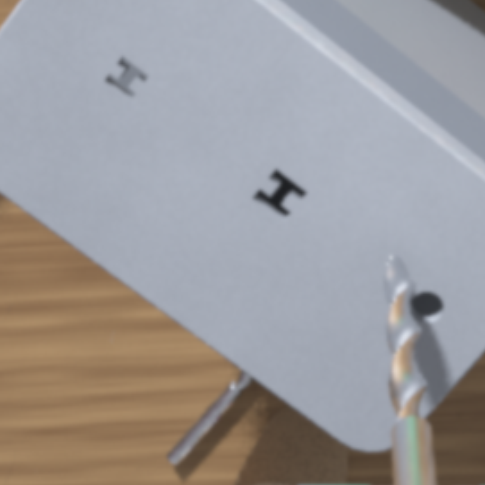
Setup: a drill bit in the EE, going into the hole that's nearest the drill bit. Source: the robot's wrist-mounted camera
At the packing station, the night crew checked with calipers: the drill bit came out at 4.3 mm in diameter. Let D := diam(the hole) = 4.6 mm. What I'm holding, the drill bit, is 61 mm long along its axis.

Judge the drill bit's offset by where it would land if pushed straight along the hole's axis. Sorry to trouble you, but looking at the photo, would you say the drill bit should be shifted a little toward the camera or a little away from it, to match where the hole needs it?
away

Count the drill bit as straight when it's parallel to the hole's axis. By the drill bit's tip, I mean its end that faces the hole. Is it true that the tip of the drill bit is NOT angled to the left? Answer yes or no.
no

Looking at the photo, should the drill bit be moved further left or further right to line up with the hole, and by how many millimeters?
Further right, 5 mm

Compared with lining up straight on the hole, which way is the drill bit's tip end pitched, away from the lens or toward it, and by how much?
Toward the lens, 7°

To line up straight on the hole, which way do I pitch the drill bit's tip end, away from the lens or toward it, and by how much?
Away from the lens, 7°
